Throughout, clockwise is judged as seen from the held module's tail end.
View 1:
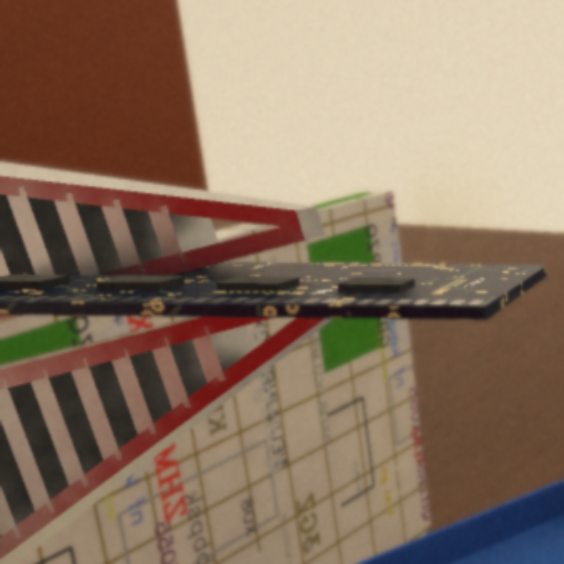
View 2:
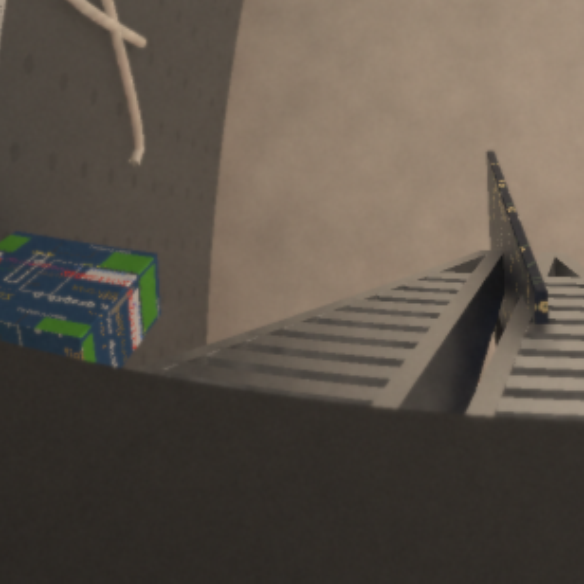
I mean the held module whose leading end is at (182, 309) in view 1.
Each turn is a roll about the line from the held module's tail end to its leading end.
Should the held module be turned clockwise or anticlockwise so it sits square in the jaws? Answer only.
clockwise
